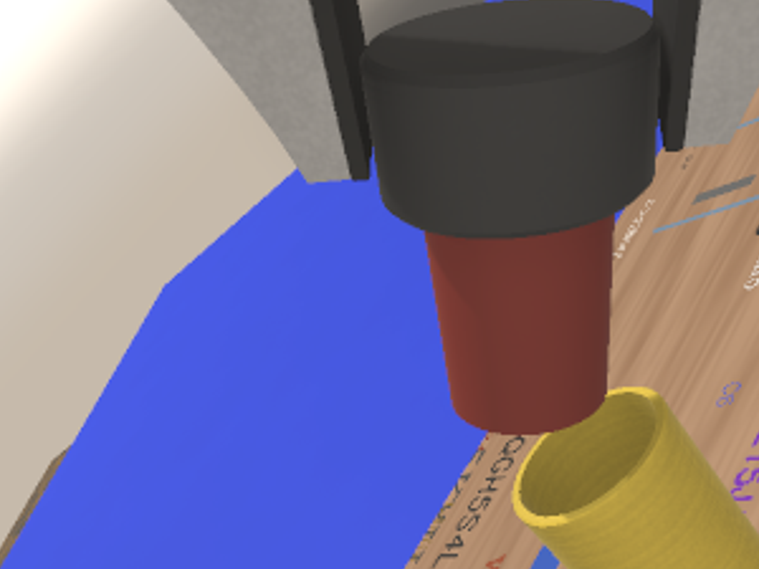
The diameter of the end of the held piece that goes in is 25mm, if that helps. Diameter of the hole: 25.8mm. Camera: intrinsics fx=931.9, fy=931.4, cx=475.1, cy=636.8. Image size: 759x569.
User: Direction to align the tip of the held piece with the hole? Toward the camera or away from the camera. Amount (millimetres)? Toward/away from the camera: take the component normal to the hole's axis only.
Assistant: 0.5 mm away

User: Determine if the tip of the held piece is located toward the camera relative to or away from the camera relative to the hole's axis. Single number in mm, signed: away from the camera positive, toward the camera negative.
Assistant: -0.5

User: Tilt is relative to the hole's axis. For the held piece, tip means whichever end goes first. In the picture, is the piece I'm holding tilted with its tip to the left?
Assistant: Yes

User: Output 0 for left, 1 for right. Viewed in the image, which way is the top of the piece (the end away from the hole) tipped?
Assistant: 1
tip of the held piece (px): (528, 392)
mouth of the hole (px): (584, 453)
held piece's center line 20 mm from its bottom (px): (520, 261)
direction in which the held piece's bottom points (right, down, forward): [0.09, 0.70, 0.70]
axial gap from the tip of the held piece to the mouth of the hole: 14.8 mm
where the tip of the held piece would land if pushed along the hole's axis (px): (582, 457)
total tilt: 32°
